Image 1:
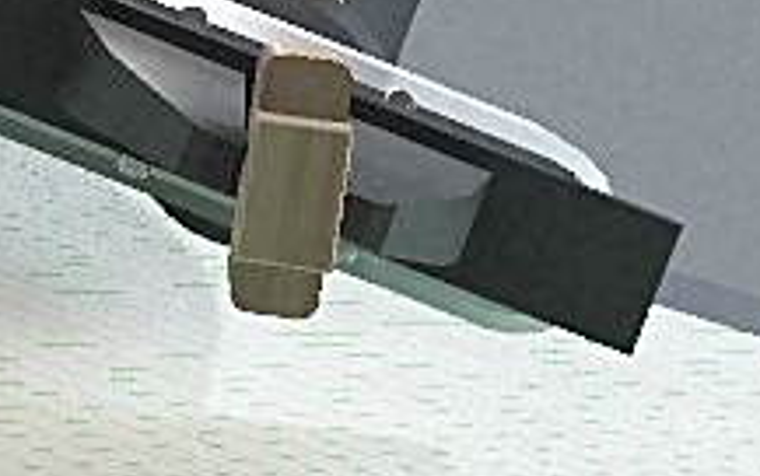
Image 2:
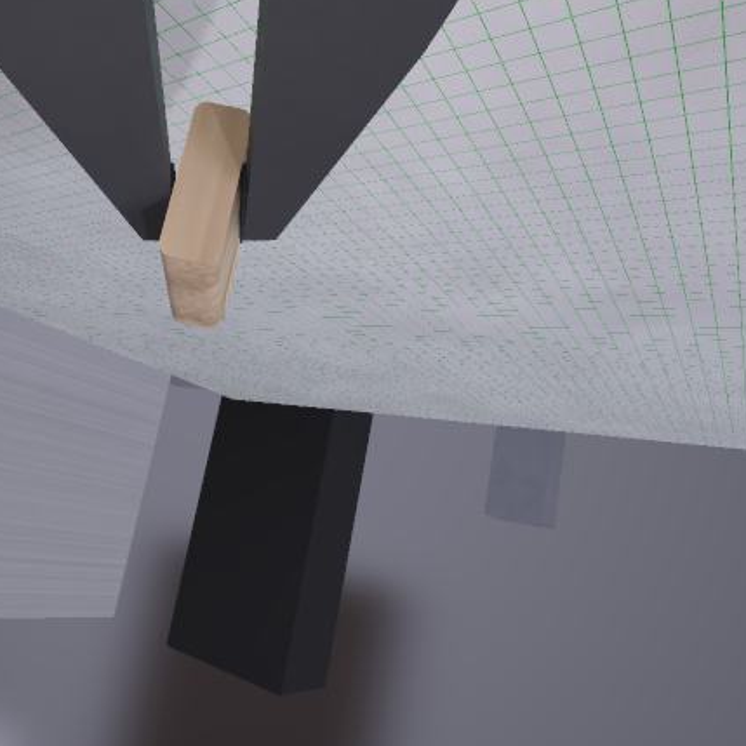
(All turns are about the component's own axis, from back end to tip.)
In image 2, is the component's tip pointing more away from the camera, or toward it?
away
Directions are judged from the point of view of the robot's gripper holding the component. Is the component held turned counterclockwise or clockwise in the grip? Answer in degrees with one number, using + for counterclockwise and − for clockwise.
-13
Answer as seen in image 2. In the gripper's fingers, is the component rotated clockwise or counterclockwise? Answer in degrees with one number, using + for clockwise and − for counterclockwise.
13
